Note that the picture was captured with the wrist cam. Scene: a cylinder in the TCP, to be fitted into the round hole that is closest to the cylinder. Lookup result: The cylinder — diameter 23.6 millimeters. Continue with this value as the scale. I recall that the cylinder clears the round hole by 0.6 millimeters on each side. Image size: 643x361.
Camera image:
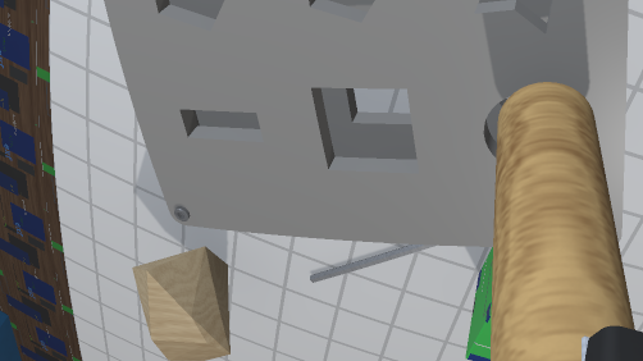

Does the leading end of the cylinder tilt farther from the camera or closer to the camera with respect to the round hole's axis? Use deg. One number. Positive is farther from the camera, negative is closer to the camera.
1
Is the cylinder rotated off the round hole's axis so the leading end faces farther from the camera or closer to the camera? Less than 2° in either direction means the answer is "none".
none
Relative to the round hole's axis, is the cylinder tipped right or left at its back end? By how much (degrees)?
right, 4°
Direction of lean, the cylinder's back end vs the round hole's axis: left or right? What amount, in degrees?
right, 4°
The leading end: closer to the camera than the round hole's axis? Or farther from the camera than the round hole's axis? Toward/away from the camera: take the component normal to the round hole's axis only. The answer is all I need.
closer
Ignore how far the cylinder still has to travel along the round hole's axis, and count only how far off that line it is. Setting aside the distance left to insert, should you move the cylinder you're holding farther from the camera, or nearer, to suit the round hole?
Farther
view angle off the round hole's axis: 33°
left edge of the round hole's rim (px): (483, 129)
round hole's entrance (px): (530, 134)
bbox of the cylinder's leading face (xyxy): [497, 82, 594, 164]
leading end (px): (546, 124)
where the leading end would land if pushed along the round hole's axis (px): (548, 103)
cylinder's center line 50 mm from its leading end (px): (557, 266)
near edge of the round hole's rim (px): (534, 93)
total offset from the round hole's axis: 10.5 mm
